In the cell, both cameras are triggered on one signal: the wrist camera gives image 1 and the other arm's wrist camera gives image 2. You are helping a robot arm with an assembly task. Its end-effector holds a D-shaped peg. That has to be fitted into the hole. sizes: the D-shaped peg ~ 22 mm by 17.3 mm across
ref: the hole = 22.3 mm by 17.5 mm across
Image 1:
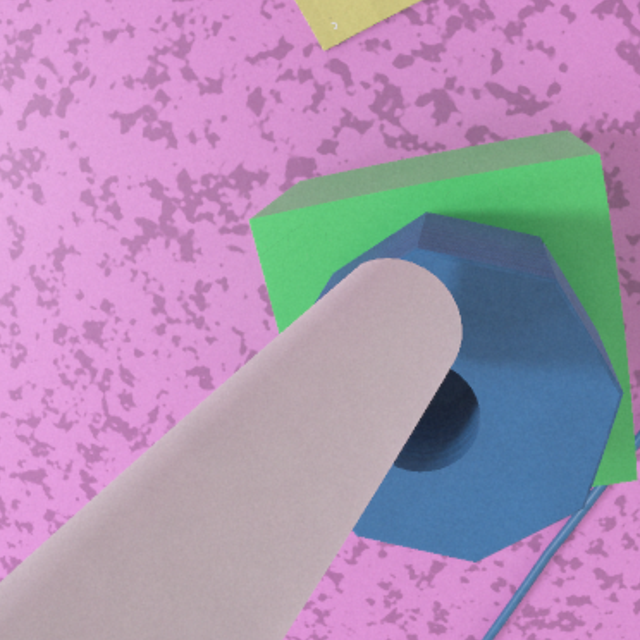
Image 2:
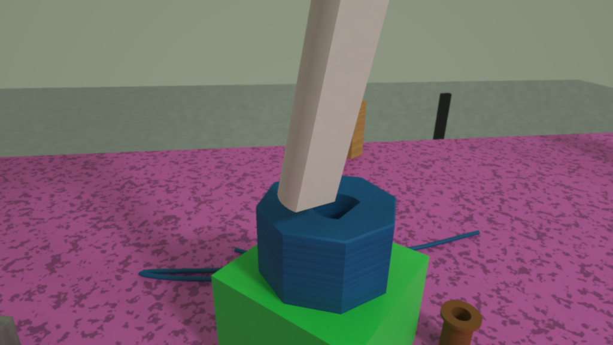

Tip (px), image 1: (393, 325)
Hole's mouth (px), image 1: (419, 417)
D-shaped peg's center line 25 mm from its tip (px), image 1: (339, 389)
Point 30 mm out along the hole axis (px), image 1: (405, 500)
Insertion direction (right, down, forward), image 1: [0.22, -0.42, 0.88]
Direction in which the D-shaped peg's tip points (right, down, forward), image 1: [0.40, -0.44, 0.80]
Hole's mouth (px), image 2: (337, 205)
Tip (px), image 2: (306, 197)
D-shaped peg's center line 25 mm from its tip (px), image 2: (319, 138)
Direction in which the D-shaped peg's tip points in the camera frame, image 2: [-0.18, 0.84, 0.51]
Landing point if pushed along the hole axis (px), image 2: (305, 226)
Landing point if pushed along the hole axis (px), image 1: (400, 302)
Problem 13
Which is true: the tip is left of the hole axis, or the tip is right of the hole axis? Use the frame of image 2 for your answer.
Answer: Left
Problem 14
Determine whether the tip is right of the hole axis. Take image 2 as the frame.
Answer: No
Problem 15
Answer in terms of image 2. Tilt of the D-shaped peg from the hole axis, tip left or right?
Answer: Left
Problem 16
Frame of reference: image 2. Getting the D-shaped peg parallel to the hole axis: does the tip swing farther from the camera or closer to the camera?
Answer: Closer
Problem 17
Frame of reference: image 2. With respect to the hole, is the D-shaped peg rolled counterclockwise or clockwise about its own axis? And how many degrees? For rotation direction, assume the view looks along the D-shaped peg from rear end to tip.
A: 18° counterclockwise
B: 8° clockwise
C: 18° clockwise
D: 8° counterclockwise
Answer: C
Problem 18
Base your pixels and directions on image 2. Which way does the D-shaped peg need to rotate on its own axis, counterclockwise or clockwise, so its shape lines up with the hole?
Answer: Counterclockwise
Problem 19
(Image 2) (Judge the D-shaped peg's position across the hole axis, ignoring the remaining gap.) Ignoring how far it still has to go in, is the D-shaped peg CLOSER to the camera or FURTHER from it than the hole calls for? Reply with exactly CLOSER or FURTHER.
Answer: CLOSER
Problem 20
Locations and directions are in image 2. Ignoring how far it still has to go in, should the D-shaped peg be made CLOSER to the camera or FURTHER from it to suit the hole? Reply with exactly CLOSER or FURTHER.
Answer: FURTHER
